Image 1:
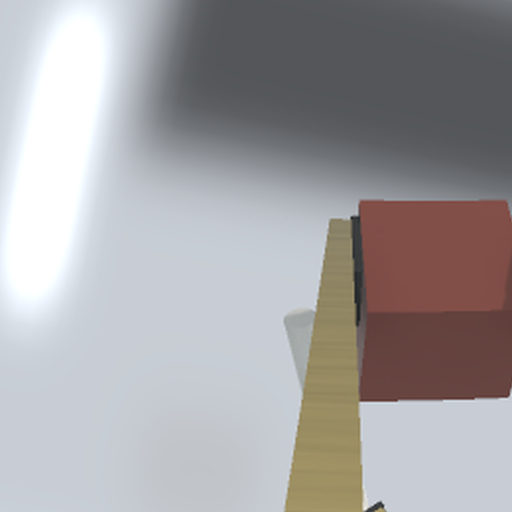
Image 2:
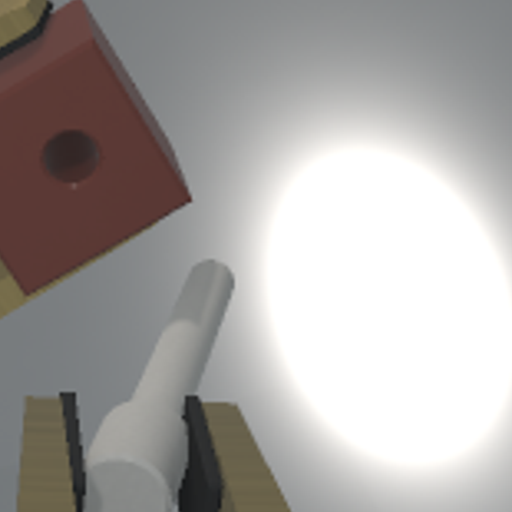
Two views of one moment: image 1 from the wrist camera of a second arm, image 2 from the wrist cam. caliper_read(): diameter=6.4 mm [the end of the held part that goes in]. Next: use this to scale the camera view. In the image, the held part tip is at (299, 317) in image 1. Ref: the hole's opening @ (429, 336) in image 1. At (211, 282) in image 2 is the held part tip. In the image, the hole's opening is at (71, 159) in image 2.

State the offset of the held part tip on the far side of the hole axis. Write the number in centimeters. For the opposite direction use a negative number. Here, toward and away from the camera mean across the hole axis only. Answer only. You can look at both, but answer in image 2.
+2.13
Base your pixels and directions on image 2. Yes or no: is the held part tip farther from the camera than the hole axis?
yes
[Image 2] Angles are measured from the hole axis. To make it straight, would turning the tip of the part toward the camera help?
Yes
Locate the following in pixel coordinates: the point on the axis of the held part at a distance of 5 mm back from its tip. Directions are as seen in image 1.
(304, 337)
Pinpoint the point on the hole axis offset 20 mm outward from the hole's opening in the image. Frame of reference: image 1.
(417, 399)
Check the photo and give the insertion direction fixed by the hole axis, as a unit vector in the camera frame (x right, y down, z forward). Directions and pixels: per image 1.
[0.03, -0.84, -0.54]
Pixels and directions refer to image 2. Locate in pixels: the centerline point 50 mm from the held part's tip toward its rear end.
(146, 438)
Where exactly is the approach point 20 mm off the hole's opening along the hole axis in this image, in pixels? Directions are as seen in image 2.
(82, 213)
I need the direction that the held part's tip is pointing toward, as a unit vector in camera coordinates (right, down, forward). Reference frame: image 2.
[0.31, -0.21, 0.93]
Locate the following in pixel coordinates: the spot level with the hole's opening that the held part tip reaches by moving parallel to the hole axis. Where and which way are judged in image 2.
(207, 272)
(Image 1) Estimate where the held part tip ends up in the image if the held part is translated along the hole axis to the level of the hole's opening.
(300, 306)
